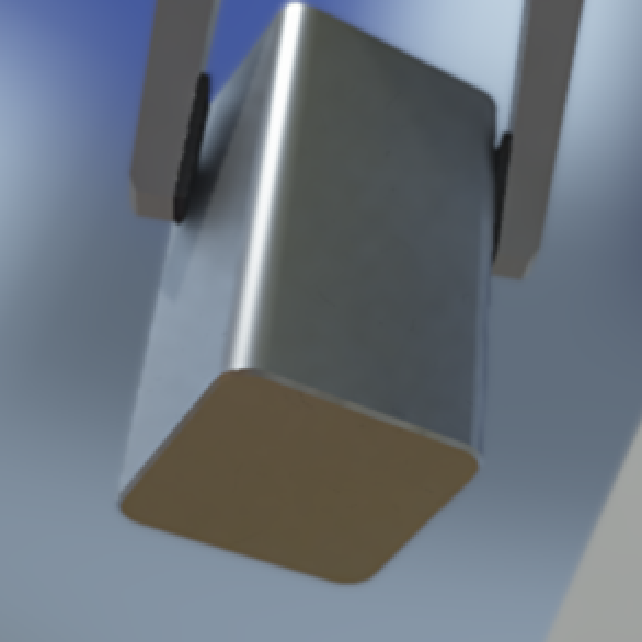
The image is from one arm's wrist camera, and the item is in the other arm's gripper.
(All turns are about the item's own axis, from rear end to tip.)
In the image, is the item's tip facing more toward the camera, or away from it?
Toward
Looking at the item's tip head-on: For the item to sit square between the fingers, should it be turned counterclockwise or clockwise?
Counterclockwise
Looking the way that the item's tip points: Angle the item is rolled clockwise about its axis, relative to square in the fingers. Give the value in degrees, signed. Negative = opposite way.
-21
